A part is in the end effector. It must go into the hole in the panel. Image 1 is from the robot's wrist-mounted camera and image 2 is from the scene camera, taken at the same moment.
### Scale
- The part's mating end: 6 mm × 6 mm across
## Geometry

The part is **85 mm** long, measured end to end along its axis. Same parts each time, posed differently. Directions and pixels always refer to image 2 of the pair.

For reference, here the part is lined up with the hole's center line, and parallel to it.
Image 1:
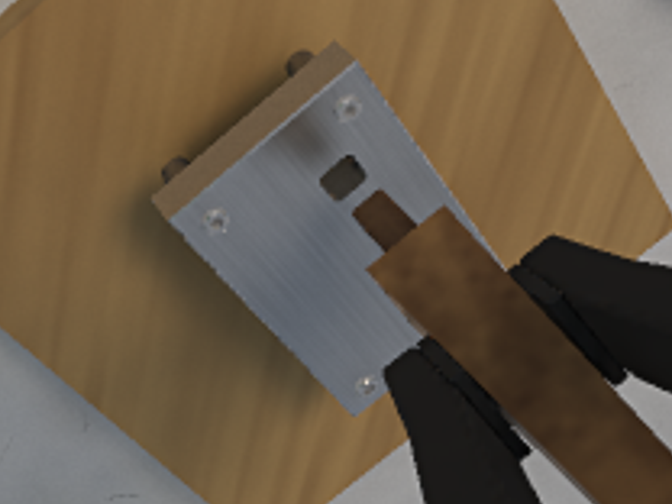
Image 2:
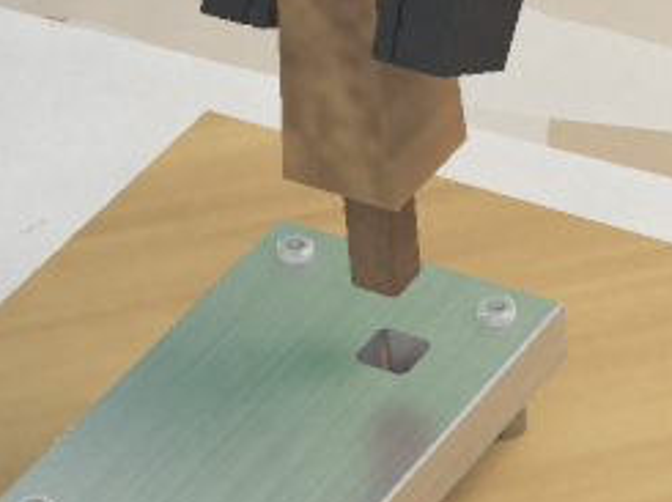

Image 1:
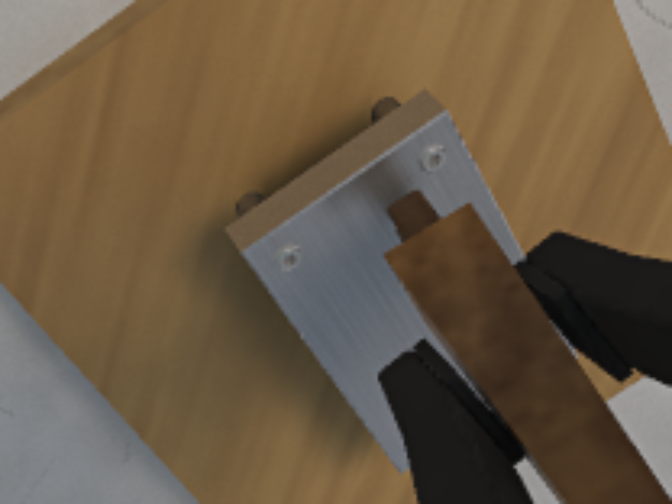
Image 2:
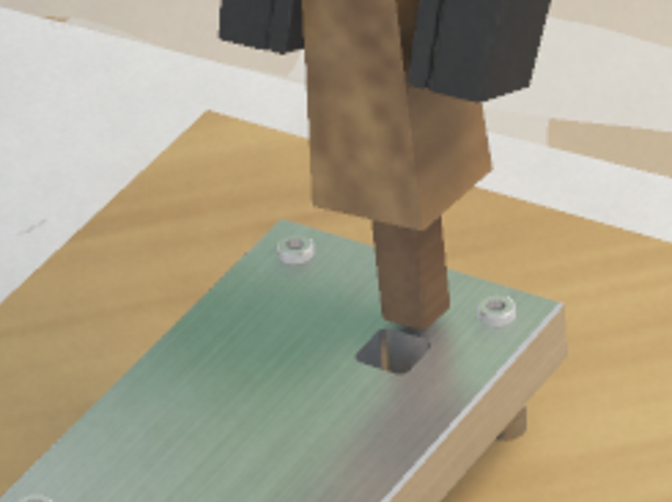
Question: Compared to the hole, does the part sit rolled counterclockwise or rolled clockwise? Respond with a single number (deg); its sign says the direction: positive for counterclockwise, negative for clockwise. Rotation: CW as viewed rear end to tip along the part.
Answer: 0
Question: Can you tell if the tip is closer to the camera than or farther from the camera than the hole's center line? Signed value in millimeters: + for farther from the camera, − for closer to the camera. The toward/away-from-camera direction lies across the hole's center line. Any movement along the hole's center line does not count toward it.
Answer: 4.7
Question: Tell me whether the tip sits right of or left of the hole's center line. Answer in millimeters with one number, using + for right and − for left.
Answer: 3.0
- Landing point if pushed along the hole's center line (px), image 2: [417, 323]
